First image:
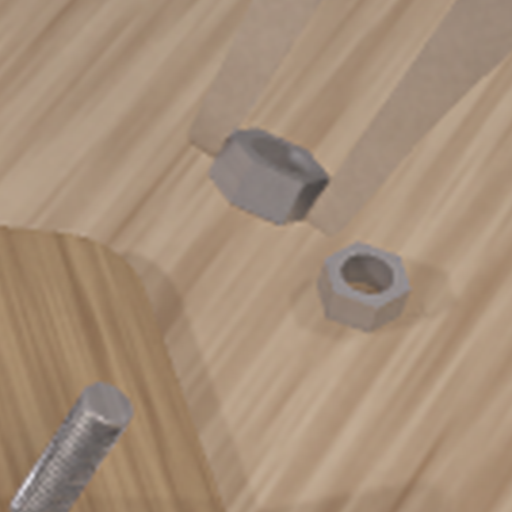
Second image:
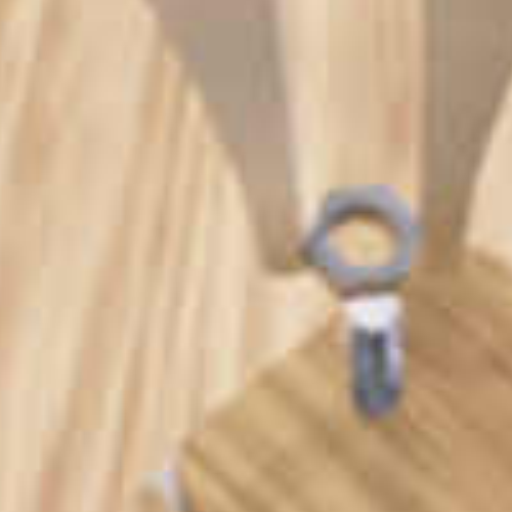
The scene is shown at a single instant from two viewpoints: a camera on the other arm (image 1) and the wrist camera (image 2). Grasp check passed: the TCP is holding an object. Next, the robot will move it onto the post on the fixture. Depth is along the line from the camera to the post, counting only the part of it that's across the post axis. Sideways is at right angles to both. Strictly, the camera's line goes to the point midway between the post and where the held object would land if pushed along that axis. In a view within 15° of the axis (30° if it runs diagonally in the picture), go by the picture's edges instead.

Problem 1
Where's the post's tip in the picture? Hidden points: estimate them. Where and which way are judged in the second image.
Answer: (371, 308)

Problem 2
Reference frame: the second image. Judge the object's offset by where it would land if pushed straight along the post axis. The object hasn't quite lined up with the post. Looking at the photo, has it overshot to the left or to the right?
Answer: It has overshot to the left.

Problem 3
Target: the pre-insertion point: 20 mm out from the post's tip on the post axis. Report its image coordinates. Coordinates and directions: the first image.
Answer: (195, 272)

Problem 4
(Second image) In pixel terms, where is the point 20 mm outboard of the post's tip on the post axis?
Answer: (367, 200)

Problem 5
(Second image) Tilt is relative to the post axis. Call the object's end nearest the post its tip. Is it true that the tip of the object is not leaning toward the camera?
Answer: Yes

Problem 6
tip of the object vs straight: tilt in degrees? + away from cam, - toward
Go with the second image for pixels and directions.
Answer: +14°

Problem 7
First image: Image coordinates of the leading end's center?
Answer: (256, 198)

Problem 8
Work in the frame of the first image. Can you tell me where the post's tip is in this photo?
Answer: (108, 402)

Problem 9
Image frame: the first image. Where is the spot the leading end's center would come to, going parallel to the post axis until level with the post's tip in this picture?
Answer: (149, 359)

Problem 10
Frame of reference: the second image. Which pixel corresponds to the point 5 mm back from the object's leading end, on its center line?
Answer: (364, 234)

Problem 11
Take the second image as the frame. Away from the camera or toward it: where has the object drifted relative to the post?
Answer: Toward it

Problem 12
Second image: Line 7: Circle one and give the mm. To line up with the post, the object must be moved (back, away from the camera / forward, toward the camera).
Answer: Back, away from the camera, 9.6 mm

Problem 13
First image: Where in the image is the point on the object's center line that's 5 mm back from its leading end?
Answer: (279, 155)

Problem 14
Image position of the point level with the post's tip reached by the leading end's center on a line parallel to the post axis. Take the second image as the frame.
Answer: (365, 383)

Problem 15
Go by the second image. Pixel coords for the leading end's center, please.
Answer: (359, 253)

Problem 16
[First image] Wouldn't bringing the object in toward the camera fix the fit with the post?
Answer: Yes
